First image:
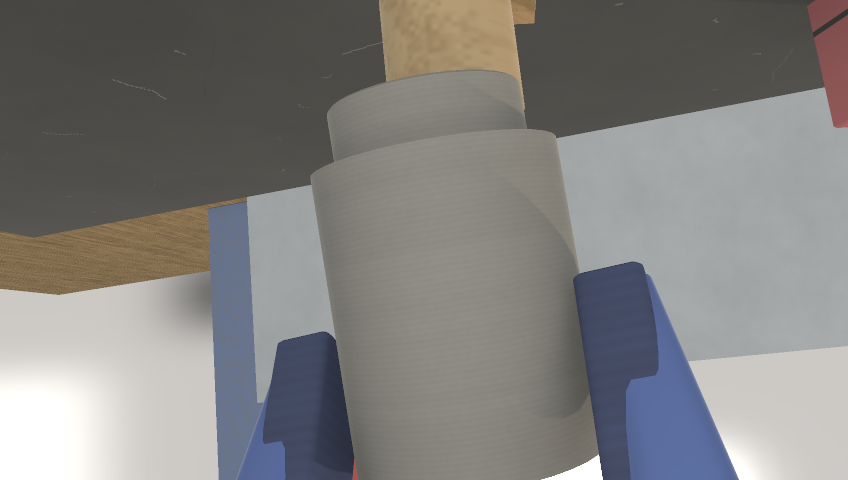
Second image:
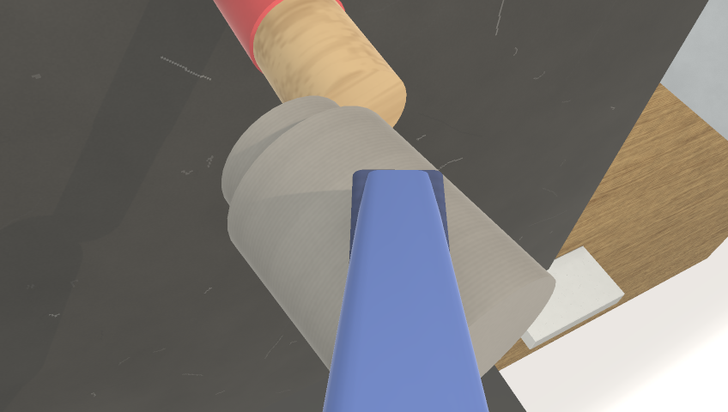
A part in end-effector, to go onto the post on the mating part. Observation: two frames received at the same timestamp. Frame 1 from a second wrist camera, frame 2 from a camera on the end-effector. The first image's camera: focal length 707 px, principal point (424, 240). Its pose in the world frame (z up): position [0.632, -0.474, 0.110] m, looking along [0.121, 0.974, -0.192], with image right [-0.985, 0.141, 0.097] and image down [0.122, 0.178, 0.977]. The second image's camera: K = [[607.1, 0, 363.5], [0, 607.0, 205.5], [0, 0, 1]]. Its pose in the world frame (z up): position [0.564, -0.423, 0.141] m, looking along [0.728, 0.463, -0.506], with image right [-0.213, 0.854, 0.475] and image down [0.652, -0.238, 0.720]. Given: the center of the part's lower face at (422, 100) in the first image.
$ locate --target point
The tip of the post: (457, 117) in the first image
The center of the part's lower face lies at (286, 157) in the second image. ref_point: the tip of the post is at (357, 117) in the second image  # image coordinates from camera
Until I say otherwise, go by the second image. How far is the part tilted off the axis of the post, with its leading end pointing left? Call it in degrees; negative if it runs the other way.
8.8
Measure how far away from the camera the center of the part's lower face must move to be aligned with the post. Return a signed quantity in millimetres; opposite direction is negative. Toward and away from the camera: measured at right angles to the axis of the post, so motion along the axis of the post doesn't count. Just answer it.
6
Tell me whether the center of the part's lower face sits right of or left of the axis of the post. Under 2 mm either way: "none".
Left
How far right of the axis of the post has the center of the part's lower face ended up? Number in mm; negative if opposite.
-15
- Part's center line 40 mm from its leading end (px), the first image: (470, 388)
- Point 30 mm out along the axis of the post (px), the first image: (478, 302)
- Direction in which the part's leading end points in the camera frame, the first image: [-0.16, -0.99, 0.05]
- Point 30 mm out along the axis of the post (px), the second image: (442, 232)
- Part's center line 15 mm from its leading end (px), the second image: (334, 210)
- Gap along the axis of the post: 3 mm
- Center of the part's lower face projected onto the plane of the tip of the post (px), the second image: (280, 146)
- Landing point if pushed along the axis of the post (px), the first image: (420, 81)
